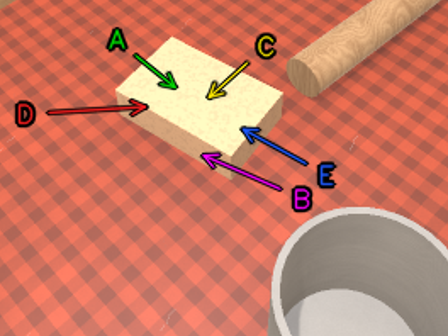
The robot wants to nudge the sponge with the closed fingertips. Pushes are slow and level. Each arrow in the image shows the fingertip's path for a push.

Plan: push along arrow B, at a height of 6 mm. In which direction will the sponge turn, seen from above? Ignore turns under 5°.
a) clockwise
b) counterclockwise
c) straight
a

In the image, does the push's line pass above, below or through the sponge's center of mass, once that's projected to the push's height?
Below it

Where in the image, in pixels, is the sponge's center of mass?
[199, 103]
